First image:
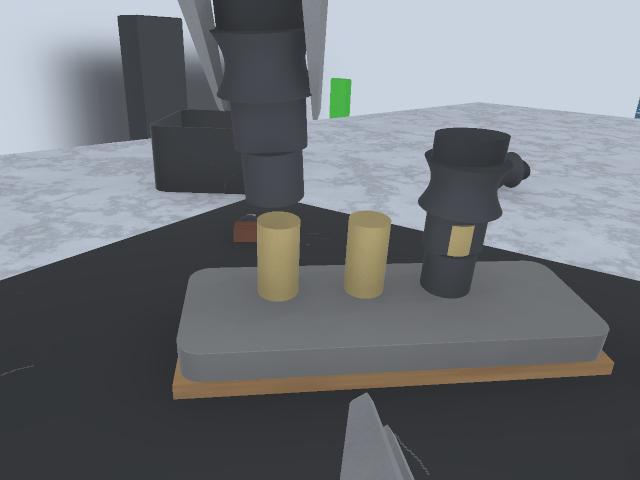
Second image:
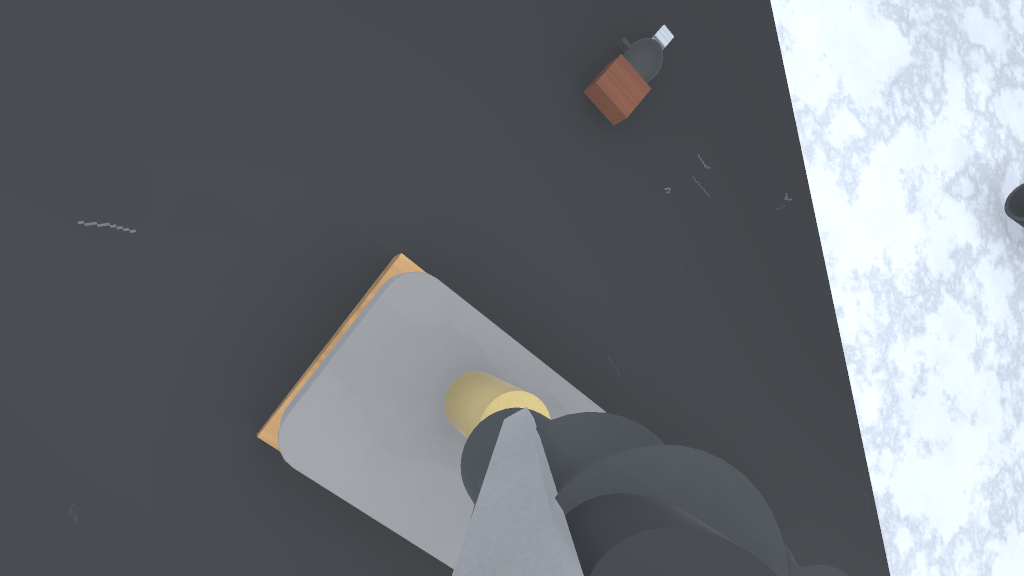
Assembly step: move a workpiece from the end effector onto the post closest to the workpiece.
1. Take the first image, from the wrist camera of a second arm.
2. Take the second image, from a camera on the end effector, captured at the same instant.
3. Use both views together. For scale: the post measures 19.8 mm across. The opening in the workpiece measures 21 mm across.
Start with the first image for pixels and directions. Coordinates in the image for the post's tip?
(278, 220)
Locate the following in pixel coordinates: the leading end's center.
(275, 195)
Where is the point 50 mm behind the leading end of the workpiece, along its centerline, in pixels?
(266, 75)
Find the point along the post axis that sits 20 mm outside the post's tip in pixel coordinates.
(279, 178)
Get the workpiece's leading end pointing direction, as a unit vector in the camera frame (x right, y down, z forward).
[0.02, 0.87, 0.48]
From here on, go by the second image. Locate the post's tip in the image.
(515, 429)
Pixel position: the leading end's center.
(514, 462)
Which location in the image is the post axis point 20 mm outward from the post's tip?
(545, 449)
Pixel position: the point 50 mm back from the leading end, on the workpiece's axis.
(601, 547)
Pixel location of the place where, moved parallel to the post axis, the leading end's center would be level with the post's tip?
(495, 446)
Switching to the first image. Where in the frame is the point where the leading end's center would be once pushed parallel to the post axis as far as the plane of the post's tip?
(274, 226)
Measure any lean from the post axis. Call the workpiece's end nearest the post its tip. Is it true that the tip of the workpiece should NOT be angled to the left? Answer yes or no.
no
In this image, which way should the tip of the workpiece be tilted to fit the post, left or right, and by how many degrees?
Left, 4 degrees
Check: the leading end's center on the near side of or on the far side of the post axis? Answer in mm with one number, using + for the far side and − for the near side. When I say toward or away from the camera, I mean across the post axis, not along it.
-7
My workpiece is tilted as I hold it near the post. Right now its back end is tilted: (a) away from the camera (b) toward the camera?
b
